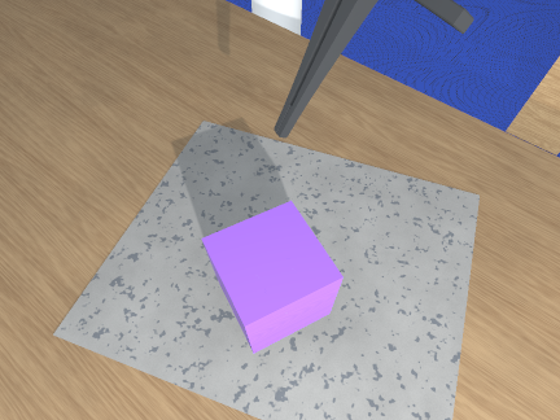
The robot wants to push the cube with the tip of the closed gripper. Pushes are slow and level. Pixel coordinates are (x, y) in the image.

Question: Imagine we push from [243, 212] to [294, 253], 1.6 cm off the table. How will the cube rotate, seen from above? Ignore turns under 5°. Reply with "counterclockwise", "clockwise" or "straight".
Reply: clockwise
